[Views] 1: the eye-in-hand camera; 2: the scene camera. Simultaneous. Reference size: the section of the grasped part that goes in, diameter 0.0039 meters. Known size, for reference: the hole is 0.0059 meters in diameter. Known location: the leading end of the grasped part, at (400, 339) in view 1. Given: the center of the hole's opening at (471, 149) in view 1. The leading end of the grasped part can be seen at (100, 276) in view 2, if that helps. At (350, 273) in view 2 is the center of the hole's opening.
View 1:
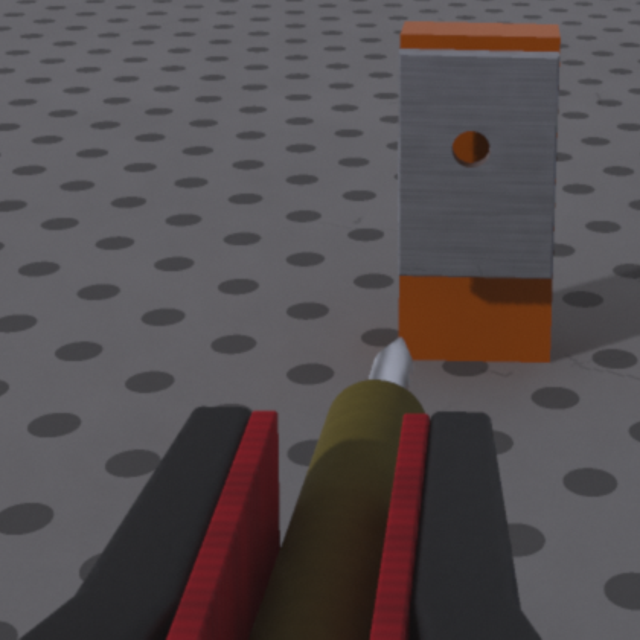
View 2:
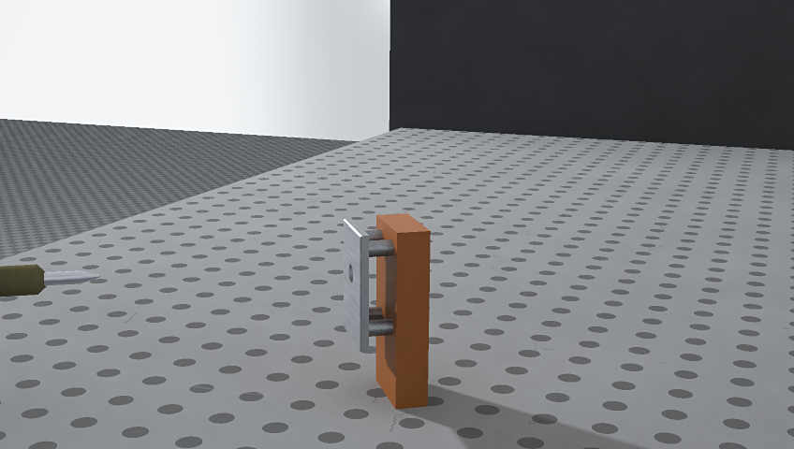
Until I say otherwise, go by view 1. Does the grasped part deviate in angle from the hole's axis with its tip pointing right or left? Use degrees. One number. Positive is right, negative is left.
2
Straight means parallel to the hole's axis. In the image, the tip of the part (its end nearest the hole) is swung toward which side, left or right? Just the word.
right
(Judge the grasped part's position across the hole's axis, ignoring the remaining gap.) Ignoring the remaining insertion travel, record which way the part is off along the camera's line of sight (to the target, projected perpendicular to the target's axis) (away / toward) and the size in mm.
Toward, 2 mm
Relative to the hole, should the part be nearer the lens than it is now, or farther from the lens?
Farther
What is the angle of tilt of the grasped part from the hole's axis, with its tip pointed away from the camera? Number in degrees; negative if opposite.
0
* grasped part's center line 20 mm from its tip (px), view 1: (373, 439)
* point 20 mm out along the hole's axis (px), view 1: (467, 190)
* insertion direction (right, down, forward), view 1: [0.00, -0.22, 0.97]
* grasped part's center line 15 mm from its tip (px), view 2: (47, 279)
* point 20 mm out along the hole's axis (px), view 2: (286, 277)
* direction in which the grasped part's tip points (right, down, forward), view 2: [0.98, -0.04, 0.21]
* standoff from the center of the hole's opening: 75 mm
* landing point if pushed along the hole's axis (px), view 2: (347, 261)
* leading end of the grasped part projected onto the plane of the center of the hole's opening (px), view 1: (436, 132)
